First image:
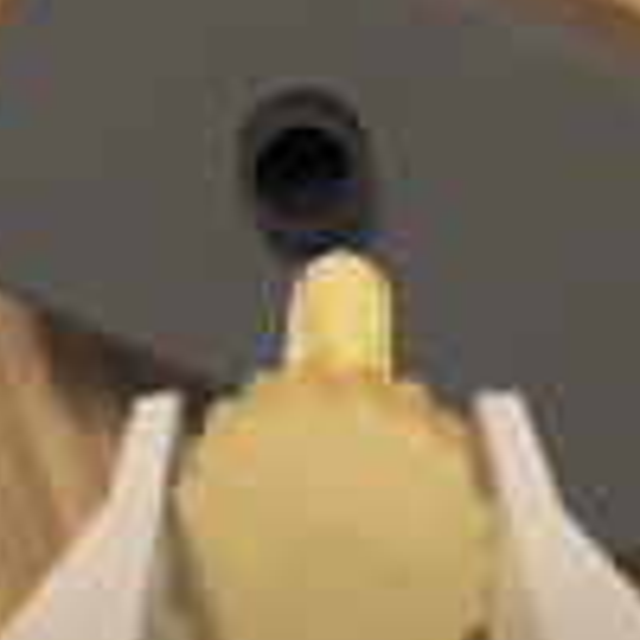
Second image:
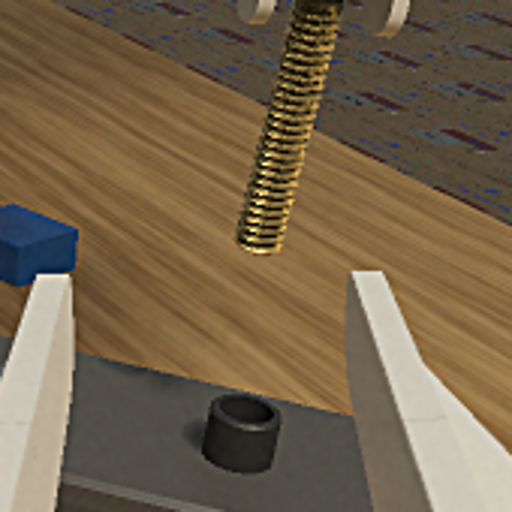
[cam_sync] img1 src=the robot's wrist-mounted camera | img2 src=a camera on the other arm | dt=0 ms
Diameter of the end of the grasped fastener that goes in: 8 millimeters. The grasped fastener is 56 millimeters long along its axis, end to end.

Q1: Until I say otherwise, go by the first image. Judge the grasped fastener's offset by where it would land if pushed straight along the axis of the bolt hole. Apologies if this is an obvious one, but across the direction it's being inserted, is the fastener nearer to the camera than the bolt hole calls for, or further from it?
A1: further

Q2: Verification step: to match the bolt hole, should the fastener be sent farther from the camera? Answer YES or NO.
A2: NO

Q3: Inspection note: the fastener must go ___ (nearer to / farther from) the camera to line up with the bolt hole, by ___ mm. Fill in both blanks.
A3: Nearer to, 3 mm

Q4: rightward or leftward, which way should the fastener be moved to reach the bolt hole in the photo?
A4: leftward

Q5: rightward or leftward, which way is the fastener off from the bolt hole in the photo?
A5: rightward

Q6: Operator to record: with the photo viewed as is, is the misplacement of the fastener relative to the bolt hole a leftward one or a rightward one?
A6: Rightward

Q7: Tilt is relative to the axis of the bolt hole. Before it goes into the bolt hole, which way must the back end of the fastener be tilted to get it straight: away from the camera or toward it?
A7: The back end must be tilted 3° away from the camera.

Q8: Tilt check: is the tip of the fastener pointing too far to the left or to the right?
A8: right
